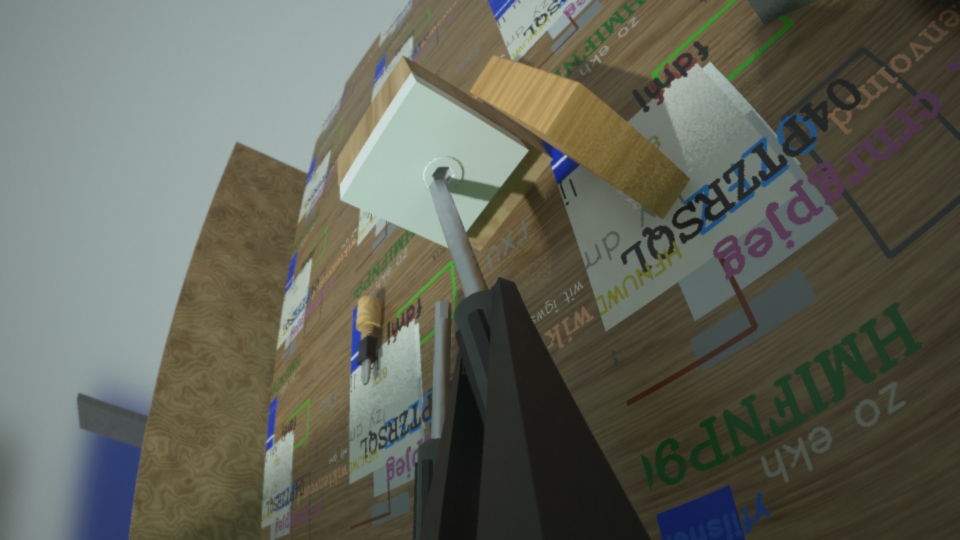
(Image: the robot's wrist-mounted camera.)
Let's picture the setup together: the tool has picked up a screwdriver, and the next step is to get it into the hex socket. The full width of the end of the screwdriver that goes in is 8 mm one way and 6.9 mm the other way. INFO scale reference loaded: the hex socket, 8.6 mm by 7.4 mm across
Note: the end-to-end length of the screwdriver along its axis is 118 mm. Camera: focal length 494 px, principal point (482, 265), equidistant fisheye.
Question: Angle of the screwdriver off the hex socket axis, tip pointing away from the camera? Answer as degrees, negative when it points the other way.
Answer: -4

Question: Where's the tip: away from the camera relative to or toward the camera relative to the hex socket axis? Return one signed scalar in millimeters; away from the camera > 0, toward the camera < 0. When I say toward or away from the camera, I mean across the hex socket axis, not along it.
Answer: 2

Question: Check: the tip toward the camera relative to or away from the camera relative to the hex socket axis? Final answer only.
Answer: away

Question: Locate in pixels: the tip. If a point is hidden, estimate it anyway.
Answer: (437, 186)

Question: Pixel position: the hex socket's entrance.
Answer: (443, 175)

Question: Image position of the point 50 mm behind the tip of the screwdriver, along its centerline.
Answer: (466, 264)

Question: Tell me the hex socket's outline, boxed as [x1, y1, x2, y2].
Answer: [433, 167, 452, 183]

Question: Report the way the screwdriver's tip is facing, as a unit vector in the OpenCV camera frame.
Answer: [-0.26, -0.66, 0.71]

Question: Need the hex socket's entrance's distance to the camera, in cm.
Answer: 20.8 cm

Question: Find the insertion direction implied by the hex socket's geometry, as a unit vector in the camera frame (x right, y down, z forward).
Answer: [-0.26, -0.60, 0.76]

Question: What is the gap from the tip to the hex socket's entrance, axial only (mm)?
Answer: 3 mm

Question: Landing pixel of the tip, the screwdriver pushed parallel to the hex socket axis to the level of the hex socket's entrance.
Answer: (436, 183)
